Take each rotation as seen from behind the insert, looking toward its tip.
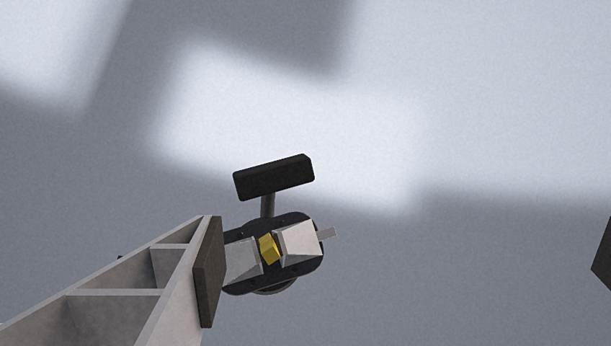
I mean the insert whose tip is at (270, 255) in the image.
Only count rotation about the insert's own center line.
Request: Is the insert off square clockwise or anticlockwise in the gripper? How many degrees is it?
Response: Clockwise, 17 degrees
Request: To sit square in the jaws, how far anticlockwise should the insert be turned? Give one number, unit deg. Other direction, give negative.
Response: 17
